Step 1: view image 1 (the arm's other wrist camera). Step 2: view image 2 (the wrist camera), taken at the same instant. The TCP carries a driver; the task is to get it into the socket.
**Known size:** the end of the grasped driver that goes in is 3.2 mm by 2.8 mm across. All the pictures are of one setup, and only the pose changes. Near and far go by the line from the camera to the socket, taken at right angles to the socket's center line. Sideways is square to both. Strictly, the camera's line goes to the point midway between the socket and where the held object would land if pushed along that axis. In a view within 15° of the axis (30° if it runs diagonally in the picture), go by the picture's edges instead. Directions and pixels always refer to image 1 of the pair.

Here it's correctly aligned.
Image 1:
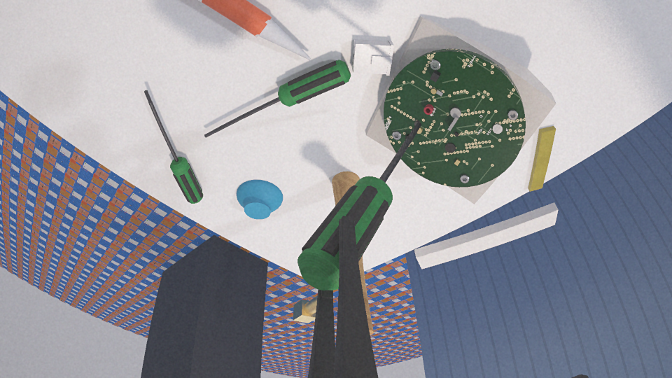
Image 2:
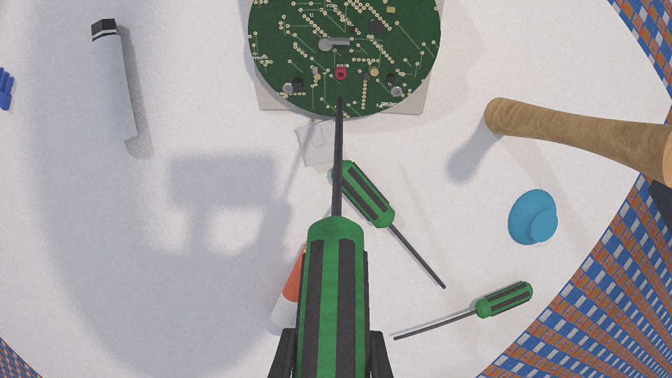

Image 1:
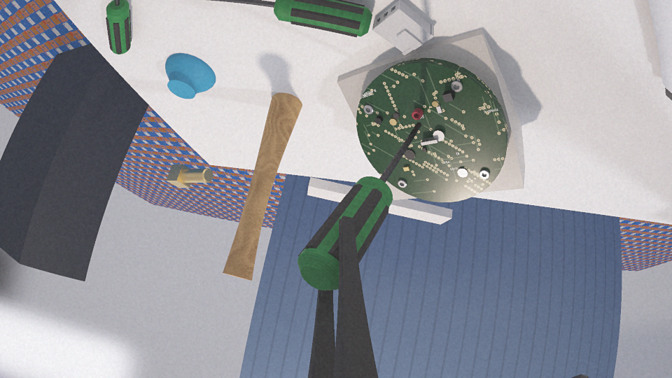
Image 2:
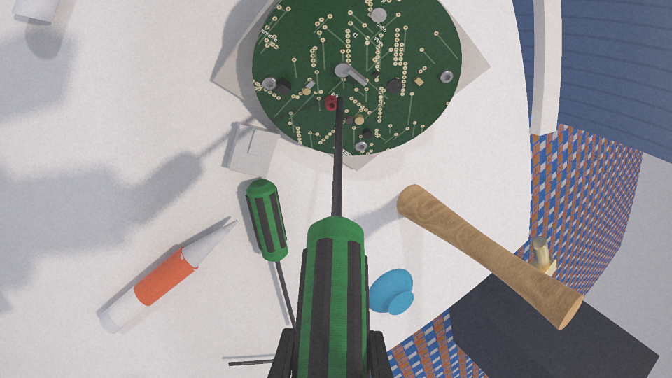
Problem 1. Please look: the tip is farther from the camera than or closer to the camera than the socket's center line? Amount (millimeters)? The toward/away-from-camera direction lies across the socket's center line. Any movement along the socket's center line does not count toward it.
3 mm farther

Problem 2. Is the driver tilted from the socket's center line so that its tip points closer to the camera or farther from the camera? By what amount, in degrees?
5 deg farther

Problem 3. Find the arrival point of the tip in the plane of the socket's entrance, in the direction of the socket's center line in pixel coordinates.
[419, 124]

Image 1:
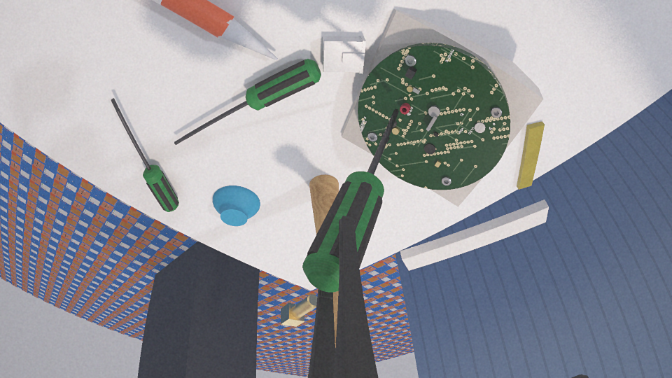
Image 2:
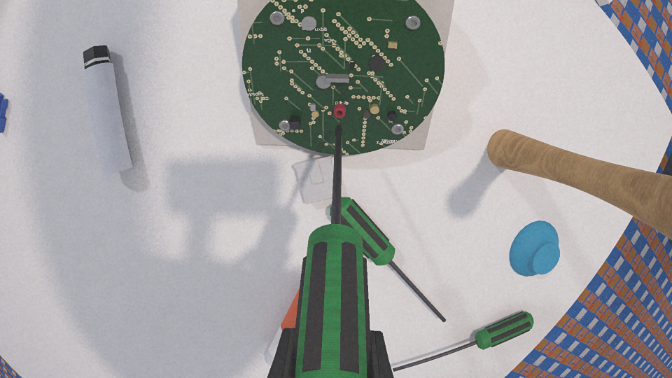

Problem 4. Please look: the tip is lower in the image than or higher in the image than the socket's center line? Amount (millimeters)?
1 mm higher

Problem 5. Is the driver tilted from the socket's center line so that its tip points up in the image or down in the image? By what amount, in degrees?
2 deg up

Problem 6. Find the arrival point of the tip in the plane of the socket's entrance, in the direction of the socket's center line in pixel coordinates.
[399, 107]

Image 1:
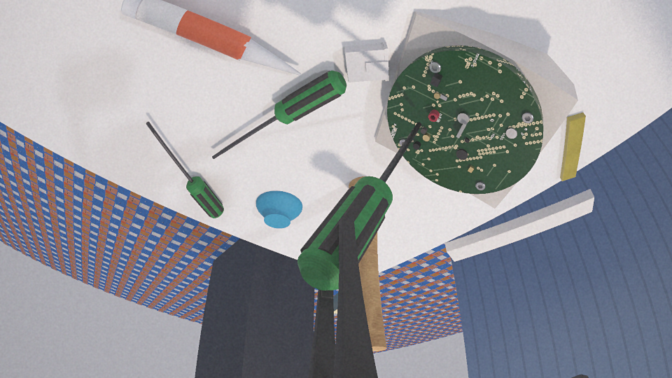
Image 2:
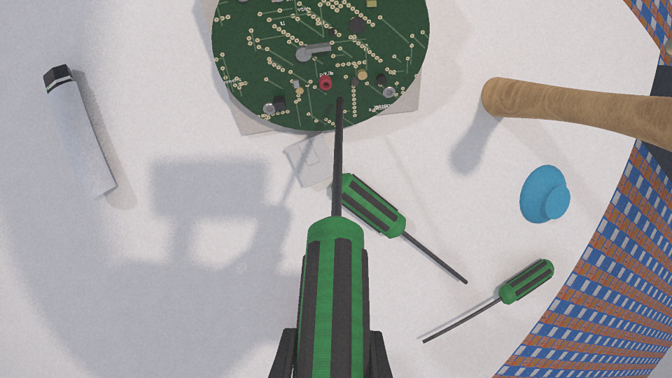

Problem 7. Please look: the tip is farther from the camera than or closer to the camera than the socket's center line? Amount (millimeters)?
6 mm farther

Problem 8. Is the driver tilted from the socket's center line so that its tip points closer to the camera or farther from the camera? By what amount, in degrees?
9 deg farther

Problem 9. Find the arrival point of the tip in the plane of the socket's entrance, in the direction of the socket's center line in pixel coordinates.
[421, 120]

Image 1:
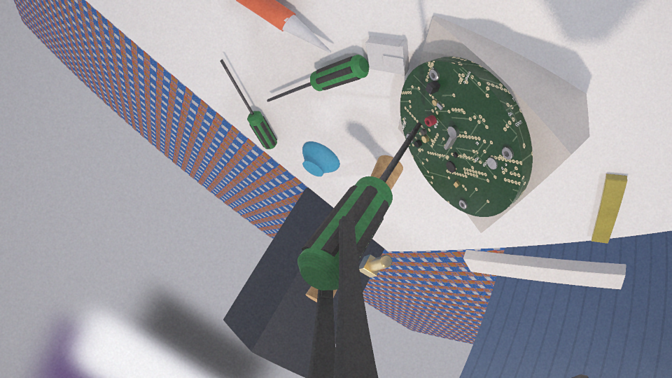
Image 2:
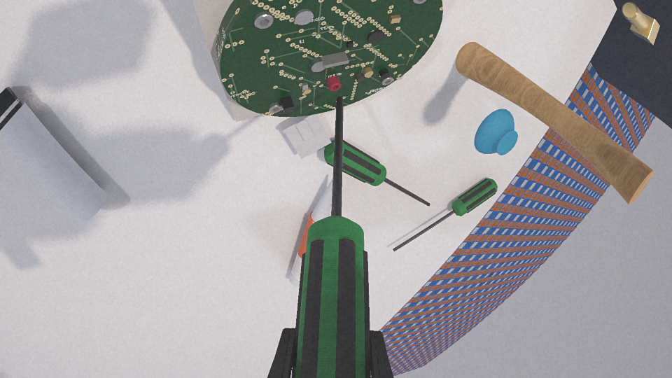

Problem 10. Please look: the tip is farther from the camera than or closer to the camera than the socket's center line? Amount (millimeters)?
1 mm farther

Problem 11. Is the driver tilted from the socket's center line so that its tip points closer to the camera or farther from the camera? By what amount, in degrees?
33 deg farther

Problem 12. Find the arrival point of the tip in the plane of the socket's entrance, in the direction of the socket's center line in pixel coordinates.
[426, 121]
